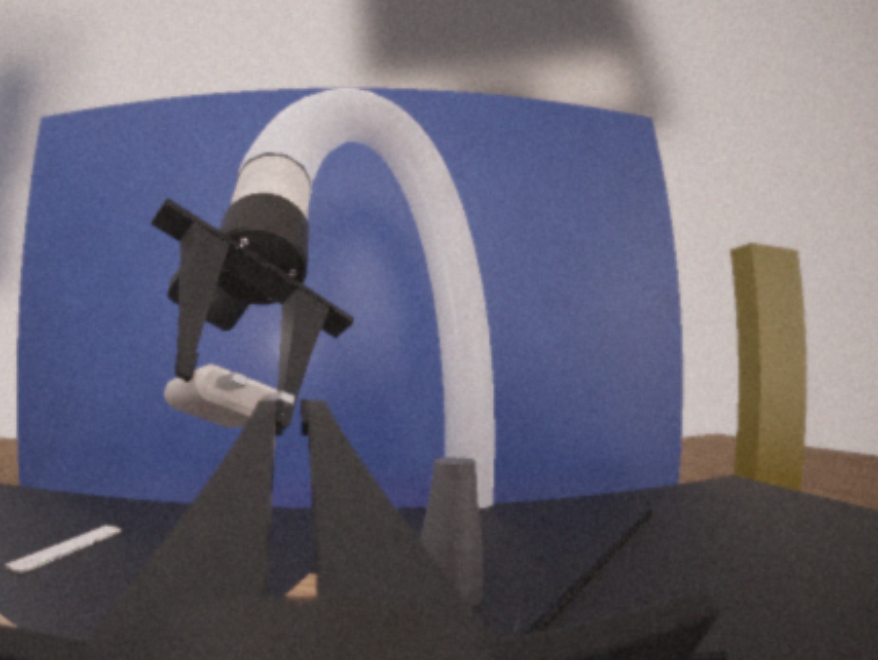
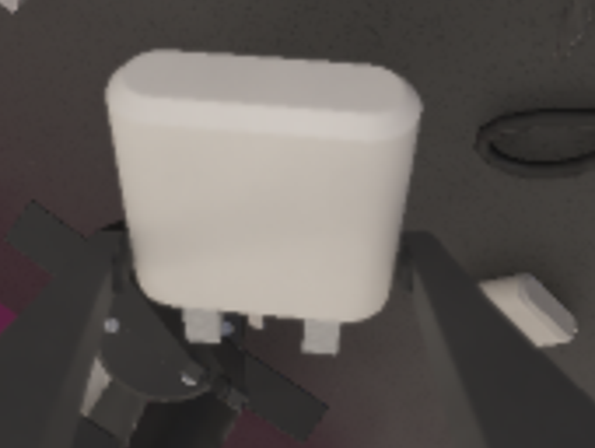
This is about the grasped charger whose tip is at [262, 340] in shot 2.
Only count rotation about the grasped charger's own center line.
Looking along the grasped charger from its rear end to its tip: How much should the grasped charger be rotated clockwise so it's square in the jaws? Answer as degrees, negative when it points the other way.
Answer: -7
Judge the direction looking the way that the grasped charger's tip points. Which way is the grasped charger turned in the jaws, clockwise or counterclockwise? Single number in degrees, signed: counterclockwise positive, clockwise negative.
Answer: -7
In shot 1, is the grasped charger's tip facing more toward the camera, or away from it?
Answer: toward
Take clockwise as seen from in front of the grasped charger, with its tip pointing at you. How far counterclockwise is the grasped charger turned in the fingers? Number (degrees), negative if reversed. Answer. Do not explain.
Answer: 7
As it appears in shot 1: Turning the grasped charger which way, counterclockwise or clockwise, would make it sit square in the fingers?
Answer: clockwise
